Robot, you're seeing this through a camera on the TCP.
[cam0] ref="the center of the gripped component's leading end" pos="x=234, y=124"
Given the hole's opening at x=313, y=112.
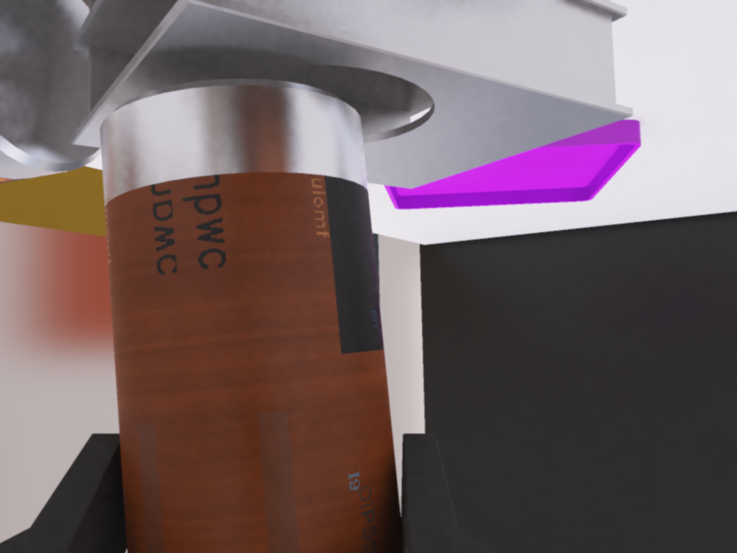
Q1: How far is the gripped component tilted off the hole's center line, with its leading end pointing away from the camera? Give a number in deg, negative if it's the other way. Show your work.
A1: If it were straight, the gripped component would be seen about 72° from end-on
It's seen about 71° from end-on
Its back end leans 72 - 71 = 1° nearer to the camera, so its leading end points further from the camera
So: 1
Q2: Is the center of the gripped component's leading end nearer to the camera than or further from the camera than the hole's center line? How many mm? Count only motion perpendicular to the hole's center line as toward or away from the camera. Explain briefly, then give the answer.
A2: Leading end at x=234, y=124, hole at x=313, y=112
Gap along the axis ≈ 5.5 mm
Pushed straight in, it lands at x=234, y=98
Its miss has a component of 11.8 px nearer to the camera
Scale that way ≈ 1.54 px/mm
Offset = 11.8 / 1.54 = 7.7 mm
So: 7.7 mm nearer
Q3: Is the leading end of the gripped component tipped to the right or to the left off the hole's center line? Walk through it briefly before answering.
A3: Leading end at x=234, y=124
50 mm back along its center line: x=254, y=360
If it were straight, that would be at x=235, y=361
The difference has a component of 18.6 px to the right
At about 4.94 px/mm, that's 18.6 / 4.94 = 3.8 mm
Its back end leans asin(3.8 / 50) = 4° that way, so its leading end points to the left
So: left
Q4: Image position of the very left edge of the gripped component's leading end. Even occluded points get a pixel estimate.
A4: x=113, y=130
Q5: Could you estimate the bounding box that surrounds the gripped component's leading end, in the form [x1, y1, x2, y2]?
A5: [110, 78, 350, 157]
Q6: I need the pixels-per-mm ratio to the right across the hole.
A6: 4.4
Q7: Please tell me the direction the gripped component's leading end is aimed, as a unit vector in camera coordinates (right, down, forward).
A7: [-0.10, -0.99, 0.09]
